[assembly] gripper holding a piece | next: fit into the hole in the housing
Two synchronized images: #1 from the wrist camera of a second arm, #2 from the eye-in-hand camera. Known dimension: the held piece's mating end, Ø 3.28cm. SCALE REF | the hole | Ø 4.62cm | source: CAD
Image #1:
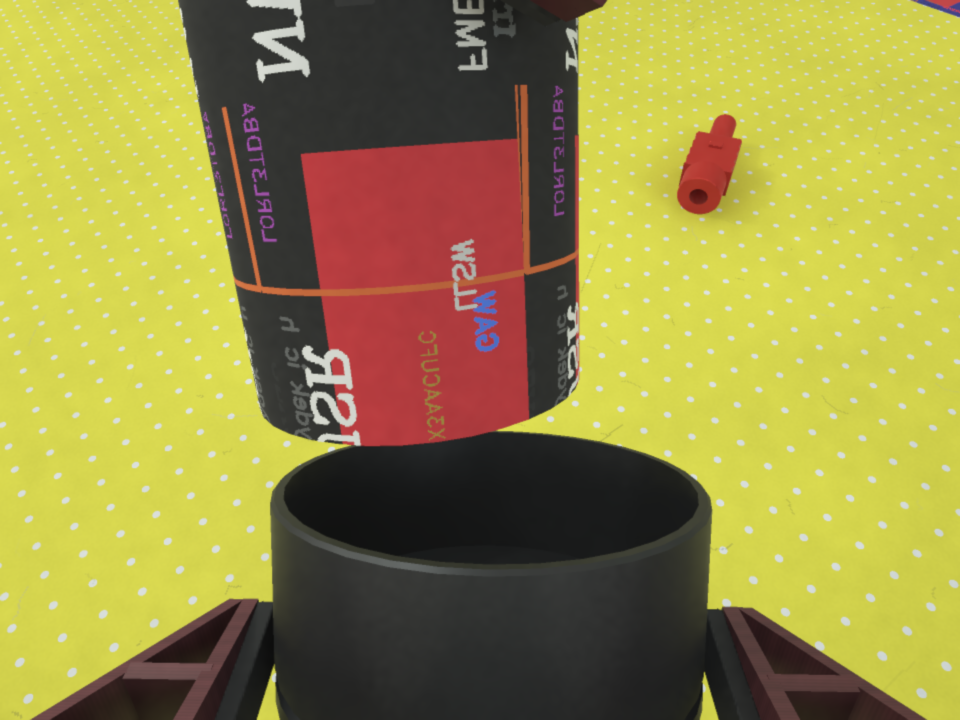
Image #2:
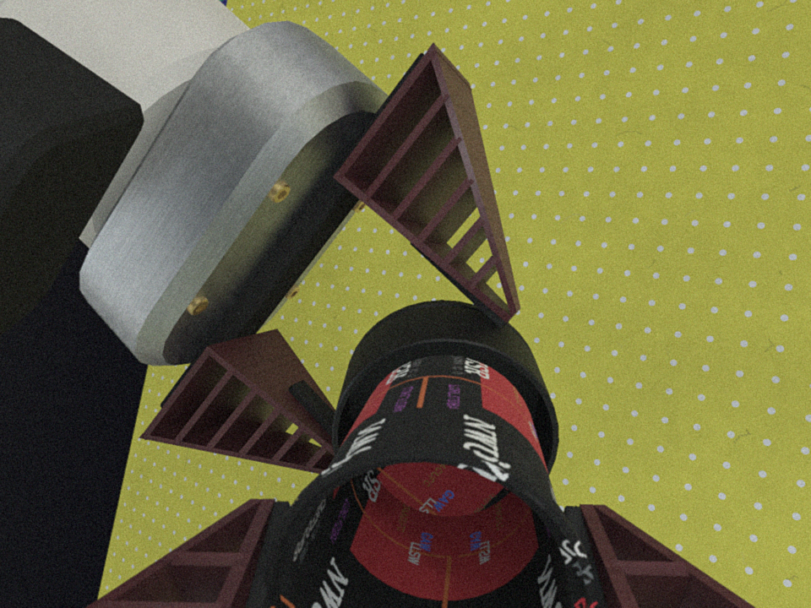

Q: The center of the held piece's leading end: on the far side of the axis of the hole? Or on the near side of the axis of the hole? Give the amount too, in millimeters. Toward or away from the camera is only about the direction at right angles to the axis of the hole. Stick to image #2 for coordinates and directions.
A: near side, 10 mm
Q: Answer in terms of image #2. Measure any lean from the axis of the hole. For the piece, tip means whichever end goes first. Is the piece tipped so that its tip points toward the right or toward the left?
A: Its tip points toward the right.
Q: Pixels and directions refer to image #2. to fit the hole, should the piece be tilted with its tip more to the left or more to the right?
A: left
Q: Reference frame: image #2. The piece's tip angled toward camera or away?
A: away
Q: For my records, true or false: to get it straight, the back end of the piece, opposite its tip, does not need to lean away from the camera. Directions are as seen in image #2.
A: False
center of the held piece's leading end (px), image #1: (421, 379)
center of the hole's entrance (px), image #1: (490, 478)
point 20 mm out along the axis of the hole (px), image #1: (492, 306)
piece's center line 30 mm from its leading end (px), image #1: (391, 73)
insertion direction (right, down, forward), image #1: [-0.01, 0.99, 0.12]
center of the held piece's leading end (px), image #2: (446, 439)
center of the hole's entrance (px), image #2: (444, 443)
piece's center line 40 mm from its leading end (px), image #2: (428, 580)
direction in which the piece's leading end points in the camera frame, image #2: [0.12, -0.18, 0.98]
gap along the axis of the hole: 13 mm
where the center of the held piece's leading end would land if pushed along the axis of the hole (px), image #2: (444, 404)
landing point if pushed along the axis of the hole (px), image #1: (422, 495)
